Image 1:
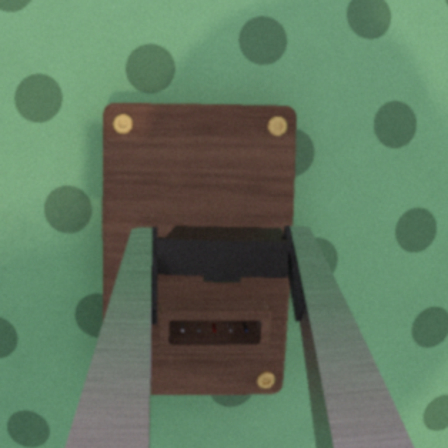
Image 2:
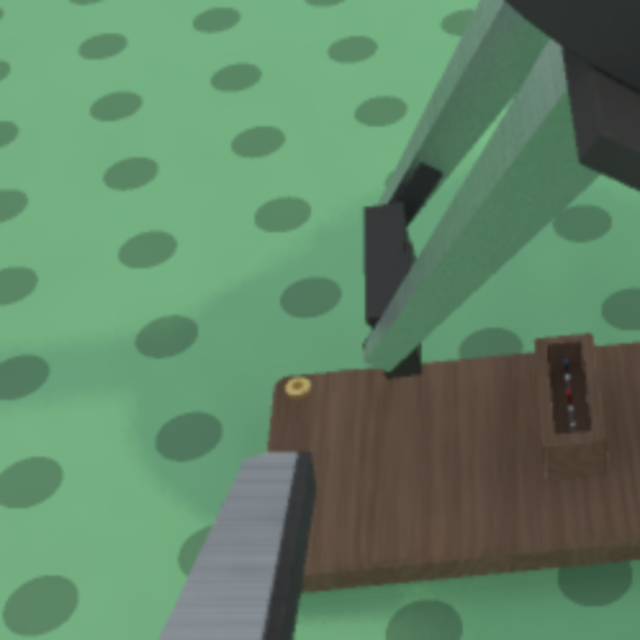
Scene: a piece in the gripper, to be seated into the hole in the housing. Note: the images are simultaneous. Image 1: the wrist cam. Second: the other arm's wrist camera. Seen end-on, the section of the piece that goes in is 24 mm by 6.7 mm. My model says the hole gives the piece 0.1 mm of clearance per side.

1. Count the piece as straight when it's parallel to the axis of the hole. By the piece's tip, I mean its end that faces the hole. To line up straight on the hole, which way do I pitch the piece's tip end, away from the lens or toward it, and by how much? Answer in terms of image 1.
Toward the lens, 4.5°
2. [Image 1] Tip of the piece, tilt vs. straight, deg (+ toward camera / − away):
-4.5°
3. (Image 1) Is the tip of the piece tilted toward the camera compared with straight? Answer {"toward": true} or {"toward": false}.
{"toward": false}
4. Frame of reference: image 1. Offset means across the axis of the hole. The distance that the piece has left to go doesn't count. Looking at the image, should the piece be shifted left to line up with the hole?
Yes
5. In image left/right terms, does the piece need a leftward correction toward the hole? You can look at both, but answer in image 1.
Yes
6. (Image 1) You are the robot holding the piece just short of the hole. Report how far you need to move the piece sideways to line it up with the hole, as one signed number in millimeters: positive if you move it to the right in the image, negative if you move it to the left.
-9.3 mm
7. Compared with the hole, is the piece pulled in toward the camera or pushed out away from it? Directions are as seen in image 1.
Pulled in
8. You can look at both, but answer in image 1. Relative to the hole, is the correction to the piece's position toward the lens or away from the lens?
Away from the lens
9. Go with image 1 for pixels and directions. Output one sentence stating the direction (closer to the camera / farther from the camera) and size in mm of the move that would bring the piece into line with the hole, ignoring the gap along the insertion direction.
Move it 27.4 mm farther from the camera.
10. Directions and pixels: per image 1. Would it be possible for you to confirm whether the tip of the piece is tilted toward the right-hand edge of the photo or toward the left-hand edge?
It is tilted toward the right-hand edge.
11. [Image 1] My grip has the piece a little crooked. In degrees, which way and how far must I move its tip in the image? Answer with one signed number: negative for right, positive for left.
8.1°
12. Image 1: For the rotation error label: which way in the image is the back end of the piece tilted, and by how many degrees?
Left, 8.1°
